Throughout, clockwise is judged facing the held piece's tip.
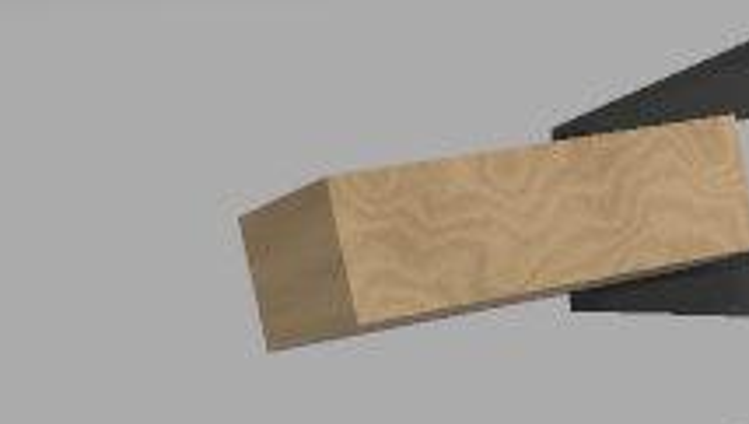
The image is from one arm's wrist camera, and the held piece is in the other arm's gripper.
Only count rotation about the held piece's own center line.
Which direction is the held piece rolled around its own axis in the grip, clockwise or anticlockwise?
Anticlockwise

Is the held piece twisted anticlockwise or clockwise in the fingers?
Anticlockwise
